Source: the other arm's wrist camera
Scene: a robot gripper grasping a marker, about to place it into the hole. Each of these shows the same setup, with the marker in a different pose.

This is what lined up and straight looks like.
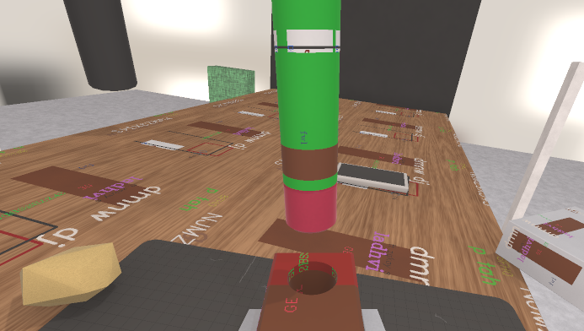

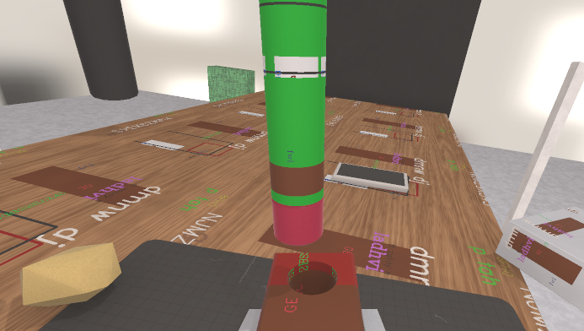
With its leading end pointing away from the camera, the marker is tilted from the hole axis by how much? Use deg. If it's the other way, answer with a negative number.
0
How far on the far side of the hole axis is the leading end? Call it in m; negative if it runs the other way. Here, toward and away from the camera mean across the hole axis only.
0.002
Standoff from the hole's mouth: 0.017 m

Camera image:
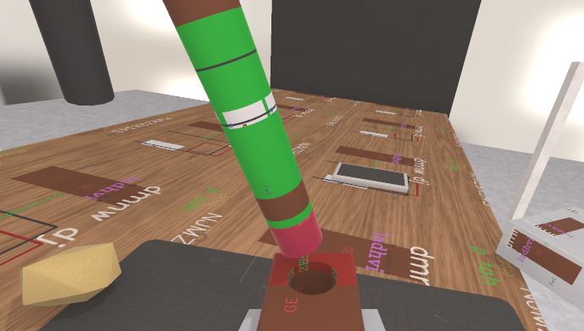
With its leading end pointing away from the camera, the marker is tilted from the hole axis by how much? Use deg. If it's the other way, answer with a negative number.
6
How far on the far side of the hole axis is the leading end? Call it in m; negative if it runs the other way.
0.008
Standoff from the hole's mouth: 0.009 m

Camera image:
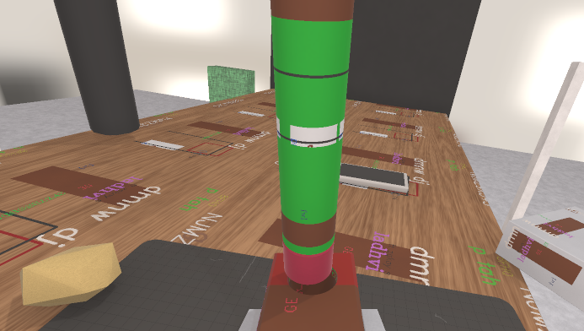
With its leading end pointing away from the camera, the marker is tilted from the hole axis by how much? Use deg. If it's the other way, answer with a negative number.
10
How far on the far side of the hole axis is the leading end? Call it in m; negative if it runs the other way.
-0.002
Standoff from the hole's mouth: 0.006 m

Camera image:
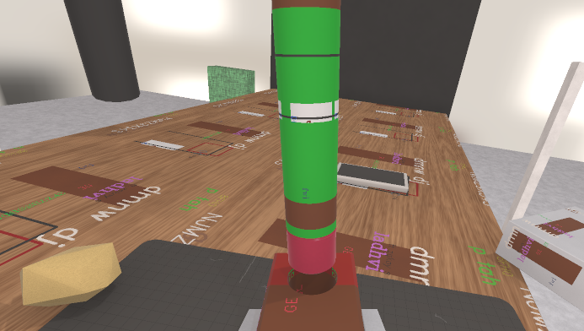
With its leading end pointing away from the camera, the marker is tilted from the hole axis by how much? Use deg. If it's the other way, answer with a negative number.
0
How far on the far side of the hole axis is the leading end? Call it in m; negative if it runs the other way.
0.000
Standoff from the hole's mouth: 0.007 m

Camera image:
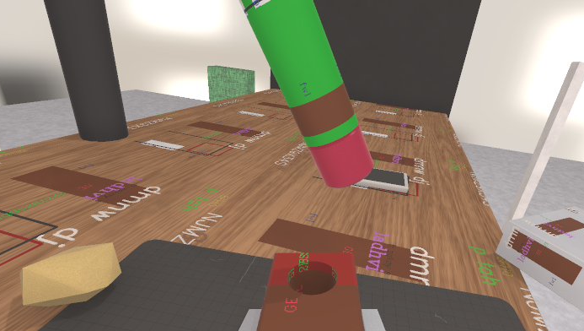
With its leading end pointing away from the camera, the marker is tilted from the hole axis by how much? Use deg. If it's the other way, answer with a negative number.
2
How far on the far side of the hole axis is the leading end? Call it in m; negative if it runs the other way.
0.004
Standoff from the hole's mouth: 0.038 m

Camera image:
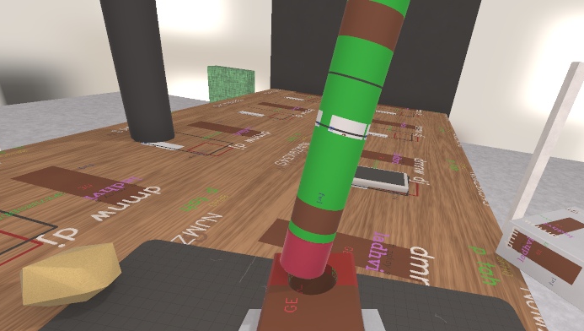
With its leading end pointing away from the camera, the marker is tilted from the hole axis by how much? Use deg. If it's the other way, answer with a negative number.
-6
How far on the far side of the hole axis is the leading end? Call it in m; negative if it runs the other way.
0.002
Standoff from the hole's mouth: 0.003 m

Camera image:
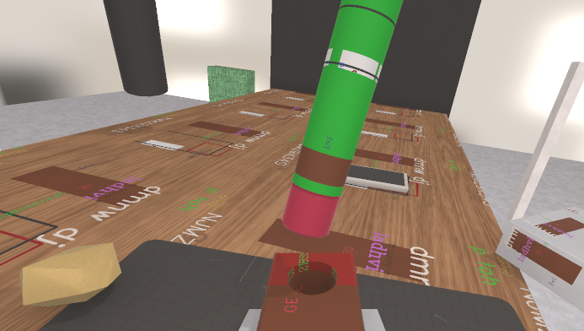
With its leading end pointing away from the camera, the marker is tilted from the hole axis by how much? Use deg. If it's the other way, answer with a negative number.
-10
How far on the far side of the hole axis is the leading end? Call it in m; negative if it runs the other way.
0.001
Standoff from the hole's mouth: 0.020 m
